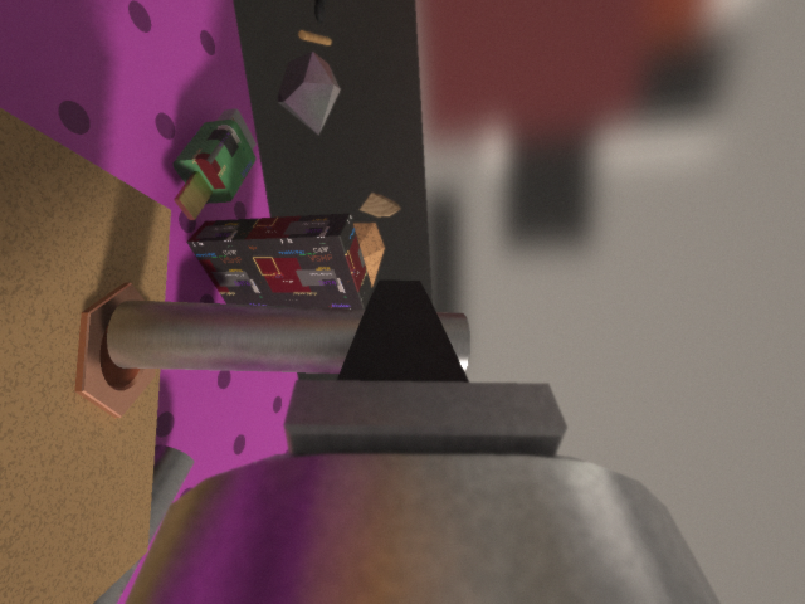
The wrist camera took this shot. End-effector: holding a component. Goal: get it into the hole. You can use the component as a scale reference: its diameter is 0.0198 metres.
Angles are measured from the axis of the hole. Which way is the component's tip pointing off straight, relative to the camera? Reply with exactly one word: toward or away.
toward
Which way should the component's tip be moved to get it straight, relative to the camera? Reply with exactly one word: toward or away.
away
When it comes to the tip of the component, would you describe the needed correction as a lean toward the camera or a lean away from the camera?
Away
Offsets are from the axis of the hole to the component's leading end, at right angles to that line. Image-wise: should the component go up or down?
Down
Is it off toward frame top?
Yes
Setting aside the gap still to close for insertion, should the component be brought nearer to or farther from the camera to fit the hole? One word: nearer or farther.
farther
